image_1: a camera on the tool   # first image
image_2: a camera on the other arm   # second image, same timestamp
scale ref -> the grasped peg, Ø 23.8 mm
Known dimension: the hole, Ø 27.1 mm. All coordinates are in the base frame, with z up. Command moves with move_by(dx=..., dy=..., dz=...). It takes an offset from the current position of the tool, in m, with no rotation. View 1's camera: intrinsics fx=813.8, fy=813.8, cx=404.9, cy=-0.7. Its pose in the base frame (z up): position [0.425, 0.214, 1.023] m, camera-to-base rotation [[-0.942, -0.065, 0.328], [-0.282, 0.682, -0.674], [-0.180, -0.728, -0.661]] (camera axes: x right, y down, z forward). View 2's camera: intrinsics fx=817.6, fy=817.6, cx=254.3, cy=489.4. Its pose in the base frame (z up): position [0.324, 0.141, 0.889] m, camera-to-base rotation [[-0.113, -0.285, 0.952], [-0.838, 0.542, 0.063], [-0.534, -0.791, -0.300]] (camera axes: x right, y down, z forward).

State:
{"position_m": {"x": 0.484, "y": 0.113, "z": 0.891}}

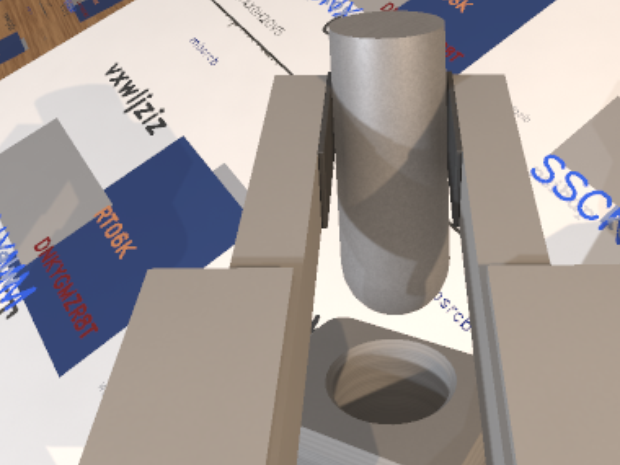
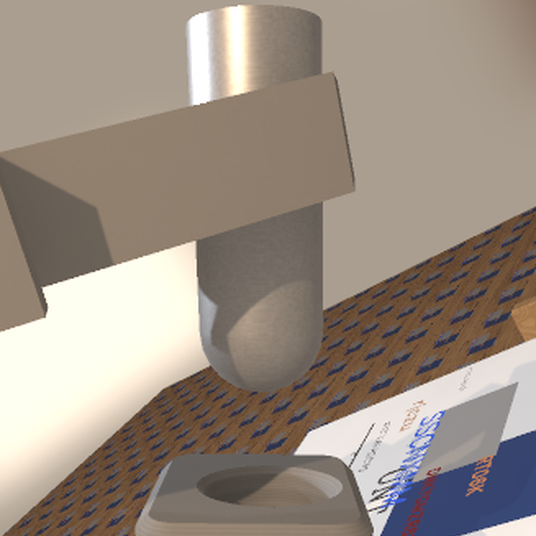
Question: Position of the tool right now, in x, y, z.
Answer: {"x": 0.484, "y": 0.113, "z": 0.891}

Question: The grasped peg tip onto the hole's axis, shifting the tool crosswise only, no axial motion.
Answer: move_by(dx=0.002, dy=-0.002, dz=-0.001)
